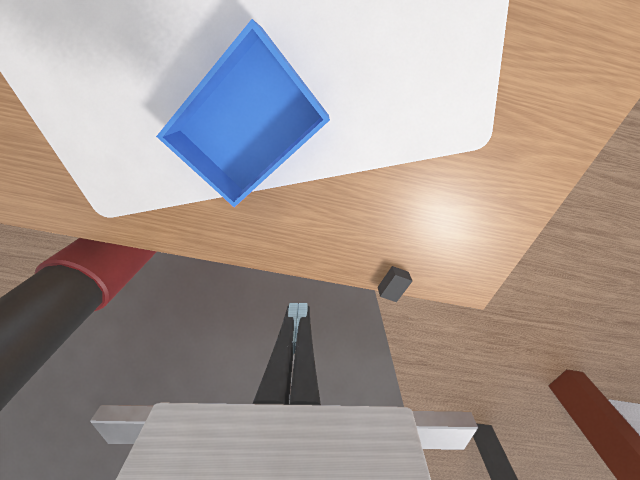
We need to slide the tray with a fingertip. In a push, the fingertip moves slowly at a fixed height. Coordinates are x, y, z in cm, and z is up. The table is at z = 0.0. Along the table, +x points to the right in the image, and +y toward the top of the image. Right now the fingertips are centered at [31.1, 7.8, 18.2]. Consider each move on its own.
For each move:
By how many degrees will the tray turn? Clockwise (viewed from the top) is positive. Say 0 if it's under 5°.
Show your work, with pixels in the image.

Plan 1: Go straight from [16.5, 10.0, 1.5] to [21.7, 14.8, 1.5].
Center of mass: [248, 124]
Path: [169, 176] to [209, 127]
Looking along the push, its line passes 2.3 cm left of the center of mass.
Pushing on the left turns it clockwise.
Answer: 13

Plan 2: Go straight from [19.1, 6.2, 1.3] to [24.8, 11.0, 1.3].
Center of mass: [248, 124]
Path: [202, 209] to [247, 165]
Looking along the push, its line passes 2.6 cm right of the center of mass.
Pushing on the right turns it counterclockwise.
Answer: -14

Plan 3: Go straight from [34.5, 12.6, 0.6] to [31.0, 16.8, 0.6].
Center of mass: [248, 124]
Path: [342, 148] to [306, 102]
Looking along the push, its line passes 5.4 cm right of the center of mass.
Pushing on the right turns it counterclockwise.
Answer: -19

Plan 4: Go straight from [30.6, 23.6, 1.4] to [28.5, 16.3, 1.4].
Center of mass: [248, 124]
Path: [299, 7] to [279, 109]
Looking along the push, its line passes 2.6 cm left of the center of mass.
Pushing on the left turns it clockwise.
Answer: 14

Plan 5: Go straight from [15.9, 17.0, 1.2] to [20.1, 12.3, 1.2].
Center of mass: [248, 124]
Path: [142, 100] to [200, 153]
Looking along the push, its line passes 5.7 cm right of the center of mass.
Pushing on the right turns it counterclockwise.
Answer: -23
